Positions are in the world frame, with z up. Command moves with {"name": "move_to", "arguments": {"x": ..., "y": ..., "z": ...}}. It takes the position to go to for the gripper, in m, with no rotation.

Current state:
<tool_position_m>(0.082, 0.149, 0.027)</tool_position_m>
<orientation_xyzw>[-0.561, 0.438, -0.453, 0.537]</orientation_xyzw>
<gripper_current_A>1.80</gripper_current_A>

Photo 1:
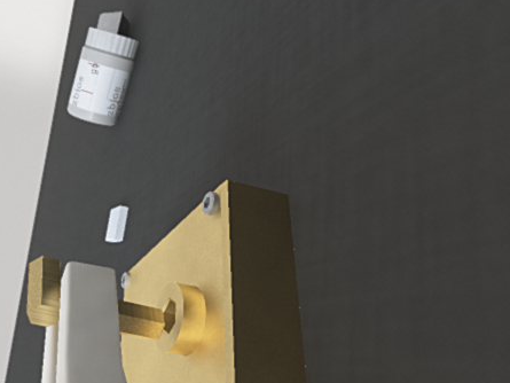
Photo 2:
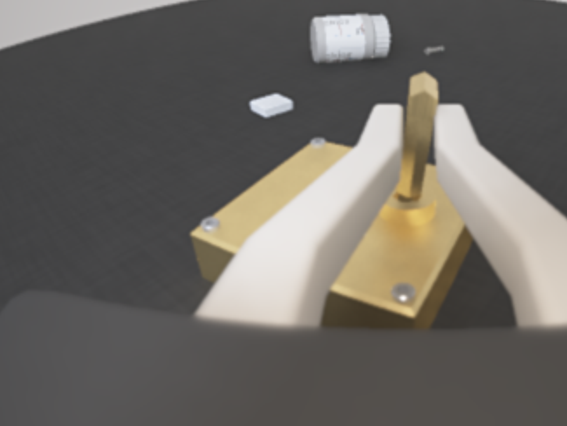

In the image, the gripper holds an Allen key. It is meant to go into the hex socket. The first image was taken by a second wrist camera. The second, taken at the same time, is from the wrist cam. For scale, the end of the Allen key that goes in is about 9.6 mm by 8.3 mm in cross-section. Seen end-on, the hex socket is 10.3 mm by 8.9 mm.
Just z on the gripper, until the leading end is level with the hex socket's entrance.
{"name": "move_to", "arguments": {"x": 0.082, "y": 0.149, "z": 0.023}}
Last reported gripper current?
1.80 A
